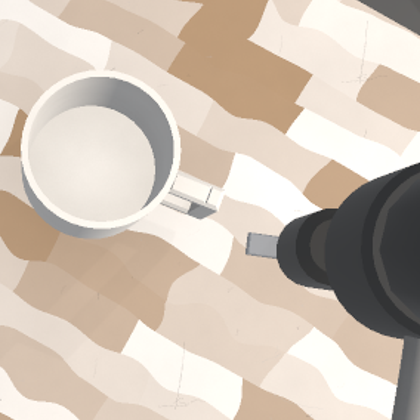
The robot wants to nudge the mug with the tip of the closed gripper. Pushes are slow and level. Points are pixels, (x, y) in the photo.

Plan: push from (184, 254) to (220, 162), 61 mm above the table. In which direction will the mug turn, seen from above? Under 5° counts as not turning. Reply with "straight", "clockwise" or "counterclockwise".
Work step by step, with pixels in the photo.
In the photo, it goes mostly up.
The center of mass is at (105, 165). Projected to the push's height, it's at (107, 161).
The push's line passes right of the center of mass.
Pushing up, right of the center of mass, turns it counterclockwise.
Answer: counterclockwise
